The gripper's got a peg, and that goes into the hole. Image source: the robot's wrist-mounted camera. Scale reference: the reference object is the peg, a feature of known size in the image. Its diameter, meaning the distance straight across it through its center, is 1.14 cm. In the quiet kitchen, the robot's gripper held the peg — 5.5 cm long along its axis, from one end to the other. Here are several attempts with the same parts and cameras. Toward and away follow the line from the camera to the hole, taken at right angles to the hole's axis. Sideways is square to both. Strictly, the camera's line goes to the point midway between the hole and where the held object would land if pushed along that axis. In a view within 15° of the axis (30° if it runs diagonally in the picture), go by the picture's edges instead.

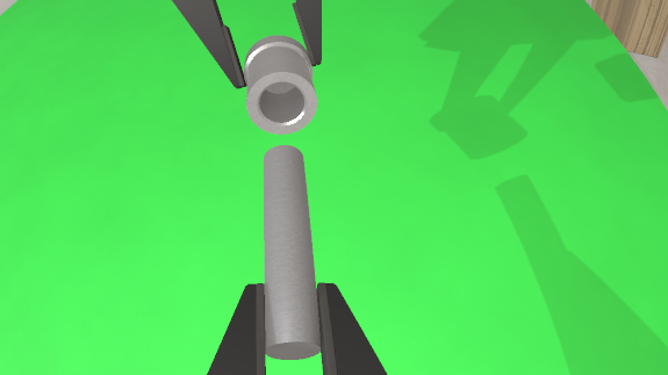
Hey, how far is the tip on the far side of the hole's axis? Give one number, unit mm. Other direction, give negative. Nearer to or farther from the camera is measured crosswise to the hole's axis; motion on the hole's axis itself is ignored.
6
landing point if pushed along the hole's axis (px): (279, 121)

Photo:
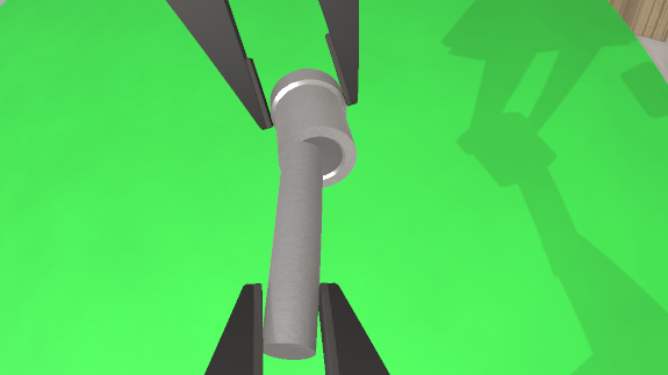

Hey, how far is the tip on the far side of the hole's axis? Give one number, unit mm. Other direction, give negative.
-3
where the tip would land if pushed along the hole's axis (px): (302, 154)

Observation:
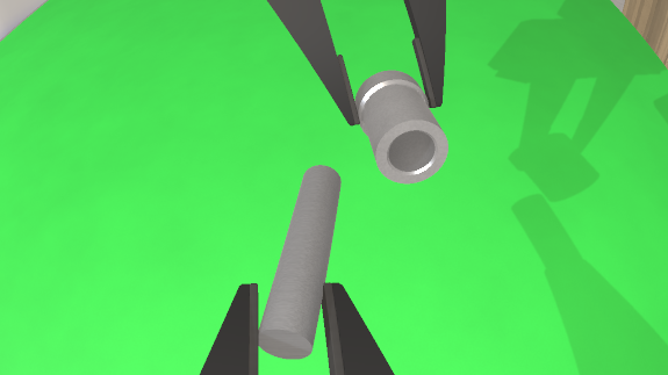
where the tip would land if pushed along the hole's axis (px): (321, 174)

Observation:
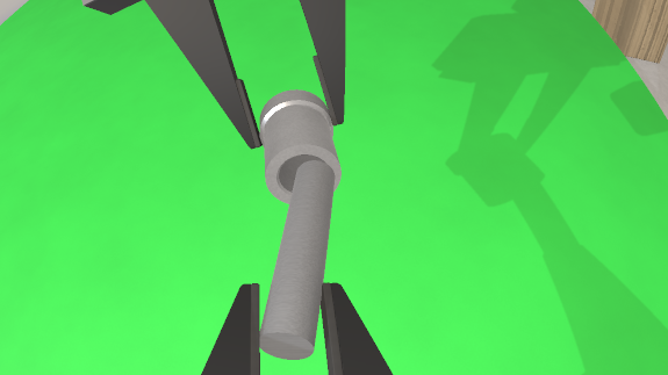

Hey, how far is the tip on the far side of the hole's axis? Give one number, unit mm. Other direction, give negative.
-1
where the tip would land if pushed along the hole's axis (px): (315, 173)

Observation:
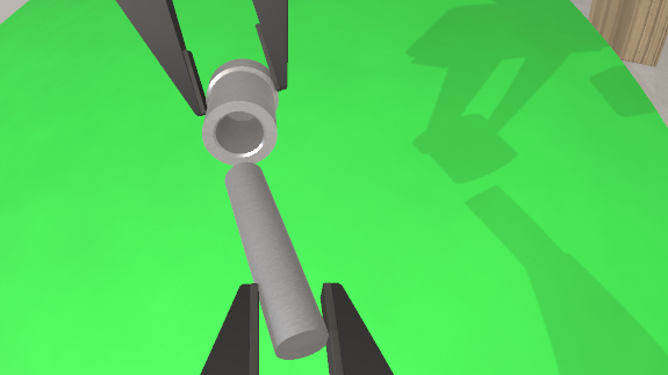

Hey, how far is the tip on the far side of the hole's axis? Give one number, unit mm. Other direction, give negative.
8
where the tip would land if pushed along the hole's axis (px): (244, 158)

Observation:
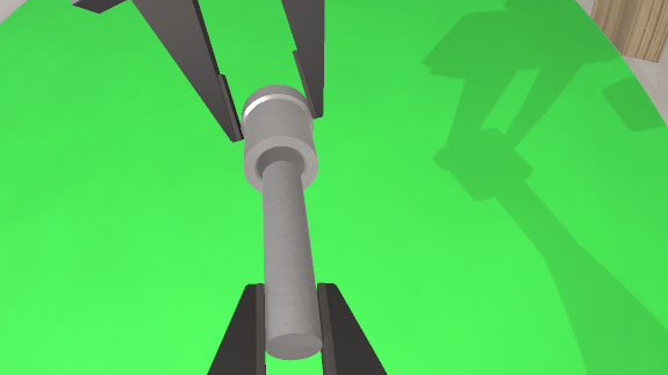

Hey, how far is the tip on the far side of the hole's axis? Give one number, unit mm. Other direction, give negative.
0
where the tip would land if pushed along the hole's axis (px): (281, 168)

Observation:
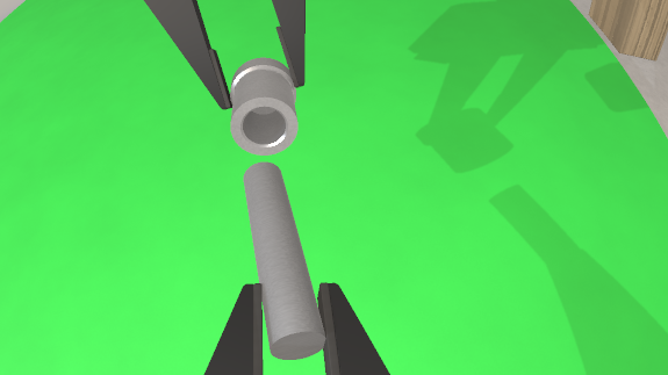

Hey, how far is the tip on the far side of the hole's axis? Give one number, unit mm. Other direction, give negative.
3
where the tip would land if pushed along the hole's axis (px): (261, 136)

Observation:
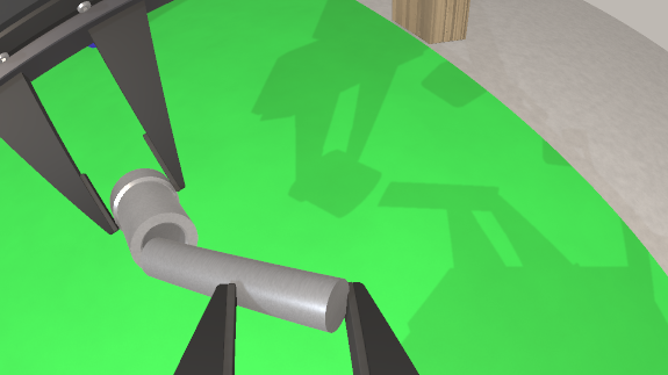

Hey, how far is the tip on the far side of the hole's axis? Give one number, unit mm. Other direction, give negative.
-7
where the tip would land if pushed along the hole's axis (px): (145, 233)
